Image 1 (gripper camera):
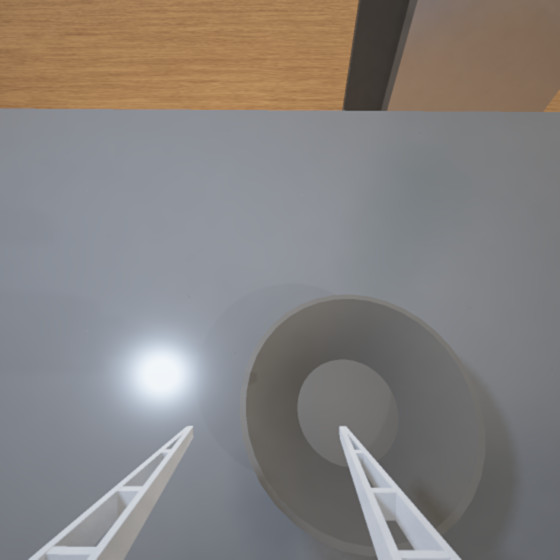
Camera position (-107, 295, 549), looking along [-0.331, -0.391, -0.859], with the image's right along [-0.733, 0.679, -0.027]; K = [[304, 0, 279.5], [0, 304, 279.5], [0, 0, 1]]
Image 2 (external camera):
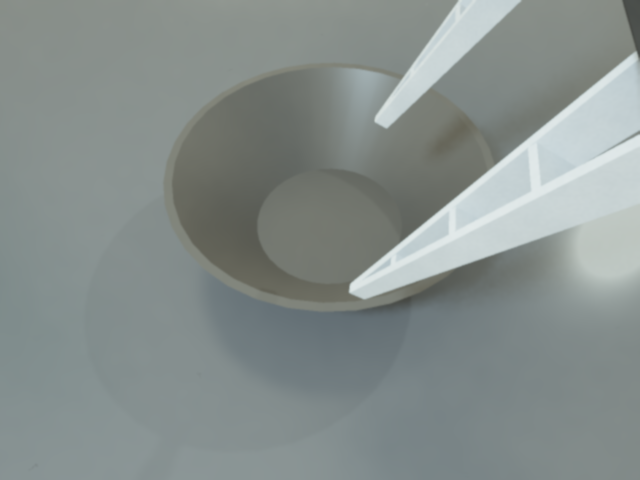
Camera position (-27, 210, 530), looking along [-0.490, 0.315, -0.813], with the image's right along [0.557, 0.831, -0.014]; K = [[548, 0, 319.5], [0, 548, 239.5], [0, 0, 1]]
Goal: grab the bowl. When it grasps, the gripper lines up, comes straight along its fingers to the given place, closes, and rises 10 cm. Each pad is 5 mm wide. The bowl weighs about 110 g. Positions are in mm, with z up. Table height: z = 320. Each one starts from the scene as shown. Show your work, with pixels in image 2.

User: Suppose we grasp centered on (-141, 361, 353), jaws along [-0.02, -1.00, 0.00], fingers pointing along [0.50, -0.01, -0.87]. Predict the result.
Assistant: Open fingertips: (407, 174) and (514, 119)
Their height above the table: 33 mm
Way in: clear.
The fingers overlap it by 11 mm from their tips.
Width at the pads: 13 mm
Once gripped, the pads press on it about 30° from head-on.
Weight: about 110 g
Center of mass: (329, 202)
That's more twist than the pads can resist.
Answer: It swings in the fingers, since they grip too far from its center of mass.

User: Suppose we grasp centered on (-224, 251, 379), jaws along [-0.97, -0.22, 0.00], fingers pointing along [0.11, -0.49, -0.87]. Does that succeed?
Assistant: Open fingertips: (104, 60) and (194, 126)
Their height above the table: 59 mm
Way in: clear.
Between the pads: nothing. They close 18 mm short of it.
Answer: No
